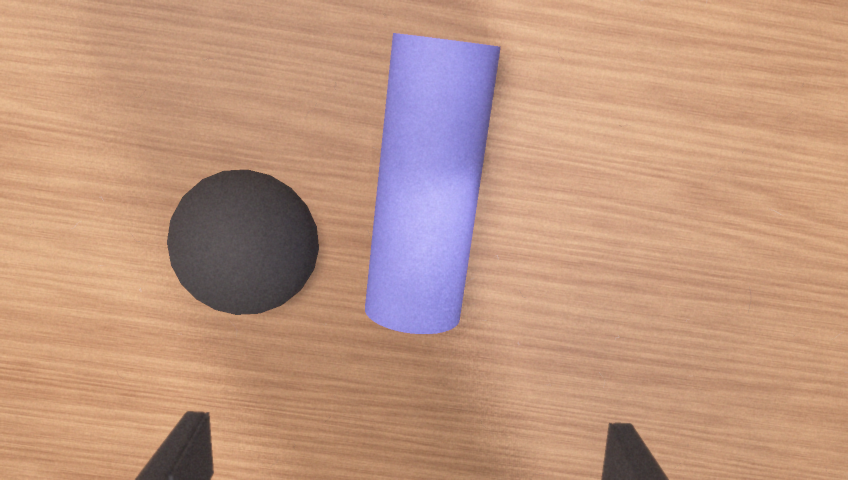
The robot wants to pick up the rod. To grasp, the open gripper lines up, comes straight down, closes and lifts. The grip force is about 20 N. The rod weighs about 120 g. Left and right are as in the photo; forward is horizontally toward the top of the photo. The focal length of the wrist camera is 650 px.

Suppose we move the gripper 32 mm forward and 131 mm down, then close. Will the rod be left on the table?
No

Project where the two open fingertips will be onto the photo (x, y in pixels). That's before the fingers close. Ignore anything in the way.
(307, 175) and (522, 182)

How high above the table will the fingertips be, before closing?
13 mm

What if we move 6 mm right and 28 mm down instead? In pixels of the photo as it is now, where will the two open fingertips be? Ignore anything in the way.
(268, 377) and (598, 386)

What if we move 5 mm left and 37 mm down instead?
(236, 361) and (550, 369)
